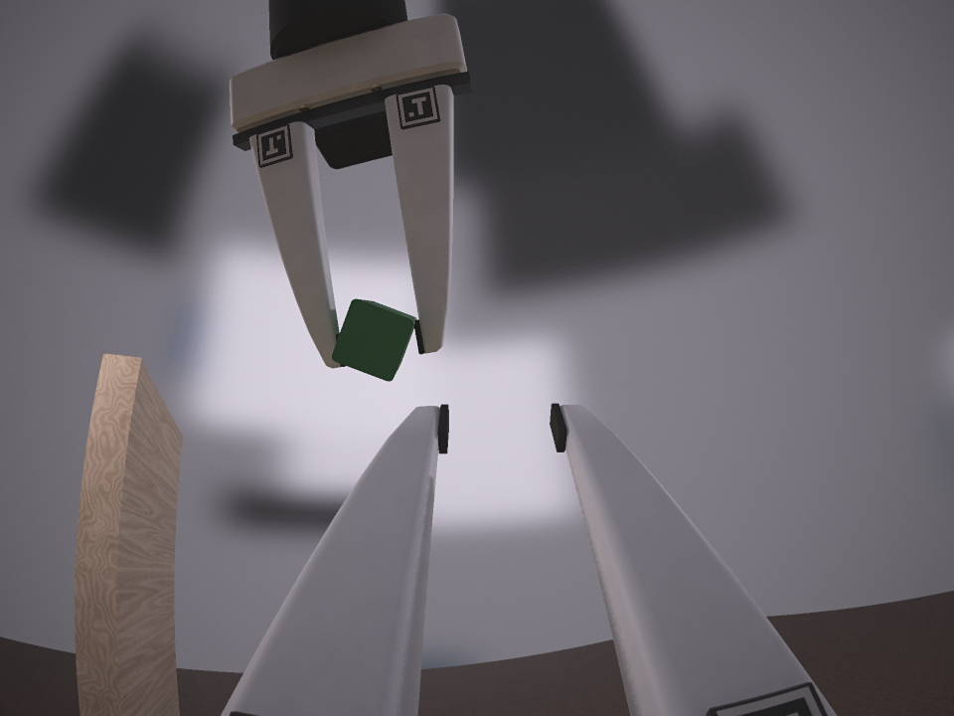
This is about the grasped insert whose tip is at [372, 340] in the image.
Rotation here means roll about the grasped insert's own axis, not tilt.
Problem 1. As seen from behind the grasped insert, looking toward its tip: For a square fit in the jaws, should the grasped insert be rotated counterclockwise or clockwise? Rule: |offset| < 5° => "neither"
Clockwise

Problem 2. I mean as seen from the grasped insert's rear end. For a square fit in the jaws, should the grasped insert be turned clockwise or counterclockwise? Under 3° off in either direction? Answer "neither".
Clockwise

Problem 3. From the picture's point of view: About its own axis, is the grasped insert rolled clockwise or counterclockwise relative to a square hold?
Clockwise

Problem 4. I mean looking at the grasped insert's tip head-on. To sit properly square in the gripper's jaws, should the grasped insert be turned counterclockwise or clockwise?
Counterclockwise
